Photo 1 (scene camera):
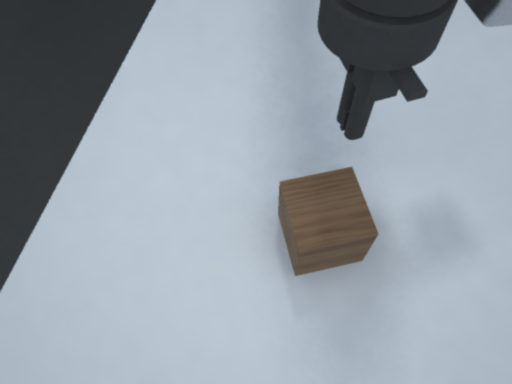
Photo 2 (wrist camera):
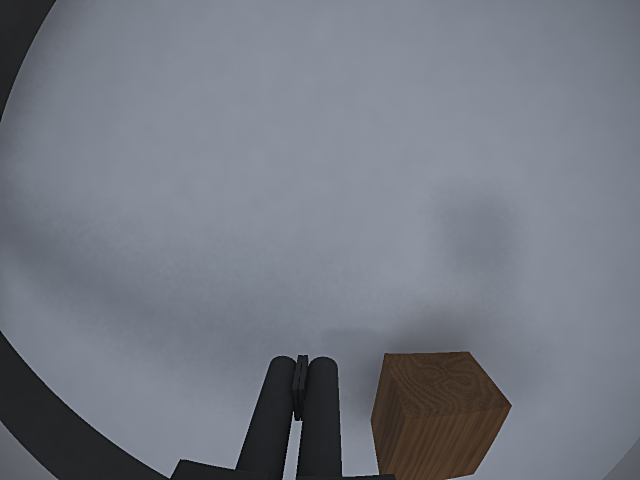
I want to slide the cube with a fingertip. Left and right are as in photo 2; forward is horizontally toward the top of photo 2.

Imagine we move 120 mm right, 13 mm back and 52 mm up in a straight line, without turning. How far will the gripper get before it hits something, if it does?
All the way
